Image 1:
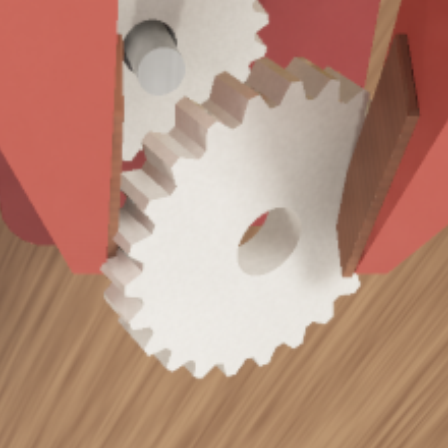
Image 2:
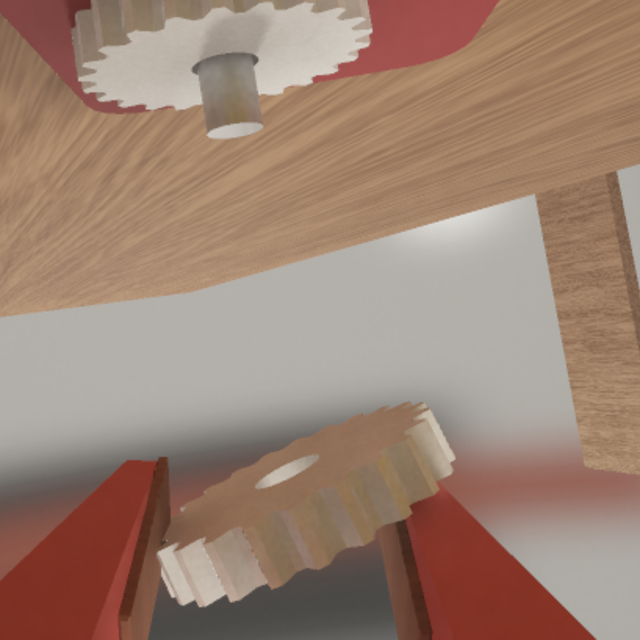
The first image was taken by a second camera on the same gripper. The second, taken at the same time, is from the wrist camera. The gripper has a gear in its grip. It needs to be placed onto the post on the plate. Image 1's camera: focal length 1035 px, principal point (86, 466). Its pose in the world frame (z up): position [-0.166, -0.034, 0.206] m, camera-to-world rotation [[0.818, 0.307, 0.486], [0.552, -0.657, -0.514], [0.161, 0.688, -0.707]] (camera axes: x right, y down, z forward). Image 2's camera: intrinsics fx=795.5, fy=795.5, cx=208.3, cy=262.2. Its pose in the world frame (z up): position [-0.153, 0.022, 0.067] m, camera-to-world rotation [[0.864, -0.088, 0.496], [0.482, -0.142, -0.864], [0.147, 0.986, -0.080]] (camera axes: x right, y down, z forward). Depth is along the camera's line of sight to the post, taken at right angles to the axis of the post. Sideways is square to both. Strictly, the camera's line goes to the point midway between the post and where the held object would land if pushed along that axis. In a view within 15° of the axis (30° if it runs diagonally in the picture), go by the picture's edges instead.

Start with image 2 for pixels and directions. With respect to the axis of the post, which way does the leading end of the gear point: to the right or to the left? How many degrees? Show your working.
Leading end at (287, 471)
10 mm back along its center line: (319, 538)
If it were straight, that would be at (298, 544)
The difference has a component of 22.4 px to the right
At about 7.31 px/mm, that's 22.4 / 7.31 = 3.1 mm
Its rear end leans asin(3.1 / 10) = 18° that way, so its leading end points to the left
So: Left, 18 deg
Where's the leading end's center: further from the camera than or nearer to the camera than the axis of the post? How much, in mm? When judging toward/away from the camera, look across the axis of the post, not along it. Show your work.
Image 2: leading end at (287, 471), post at (235, 130)
Image 1: leading end at (238, 216), post at (161, 71)
Let g be the gap along the axis, d the offset away from image 2's camera, and s the offset to the right in image 2
s ≈ -0.1 mm
In image 2 it looks 47.0 mm out along the axis: 0.97 g + 0.24 d = 47.0
In image 1 it looks 21.0 mm out along the axis: 0.45 g + 0.78 d + 0.44 s = 21.0
Solving: g = 48.7 mm, d = -1.1 mm
So: Nearer, 1.1 mm
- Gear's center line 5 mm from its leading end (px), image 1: (259, 234)
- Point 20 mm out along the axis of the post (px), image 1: (189, 126)
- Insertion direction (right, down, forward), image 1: [-0.16, -0.69, 0.71]
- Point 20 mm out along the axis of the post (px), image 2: (256, 267)
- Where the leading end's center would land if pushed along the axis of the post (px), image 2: (234, 129)
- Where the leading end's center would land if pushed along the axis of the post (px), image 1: (161, 65)
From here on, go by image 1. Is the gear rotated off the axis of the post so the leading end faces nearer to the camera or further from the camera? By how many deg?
Nearer, 9 deg
